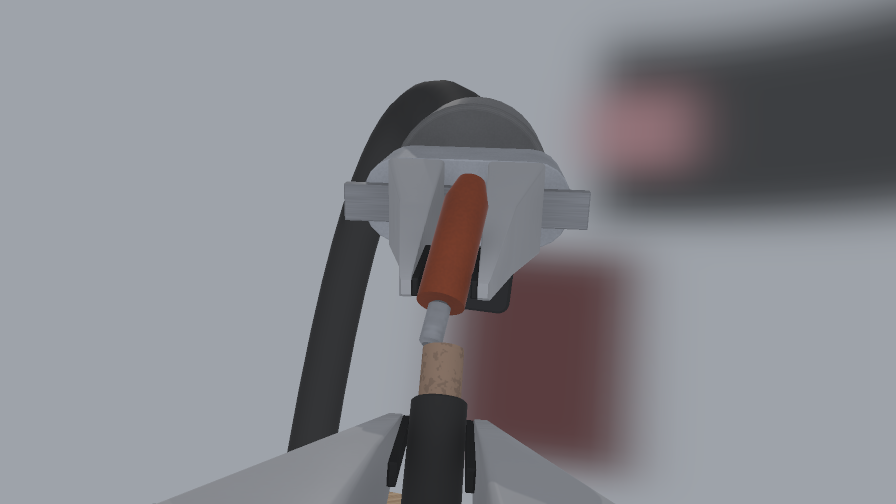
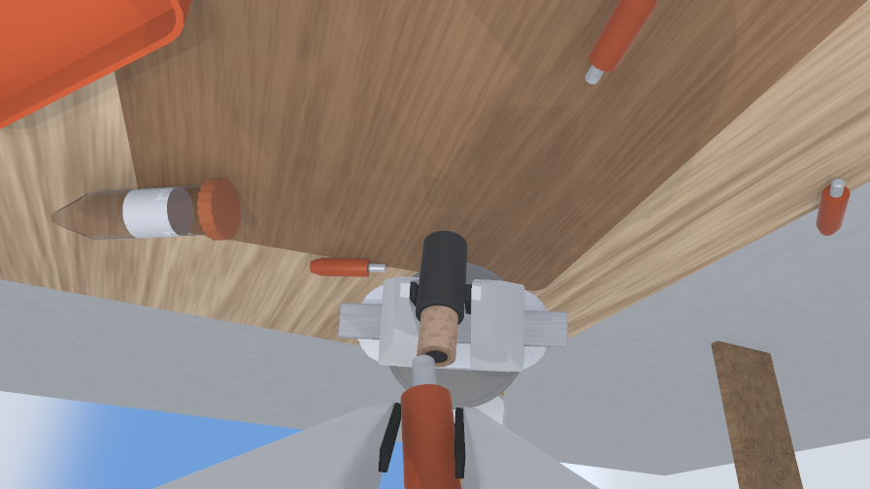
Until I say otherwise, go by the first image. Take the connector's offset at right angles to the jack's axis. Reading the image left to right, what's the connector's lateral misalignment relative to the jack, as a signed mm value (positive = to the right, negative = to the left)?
-3.3 mm
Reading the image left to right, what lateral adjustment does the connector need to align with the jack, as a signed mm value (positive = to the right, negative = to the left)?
+3.3 mm
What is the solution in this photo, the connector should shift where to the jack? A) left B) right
B
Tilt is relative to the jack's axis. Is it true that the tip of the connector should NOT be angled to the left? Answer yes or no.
yes
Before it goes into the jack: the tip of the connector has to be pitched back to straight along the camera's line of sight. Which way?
Away from the lens
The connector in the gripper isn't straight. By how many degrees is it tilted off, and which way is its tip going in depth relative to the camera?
3°, tip toward the camera
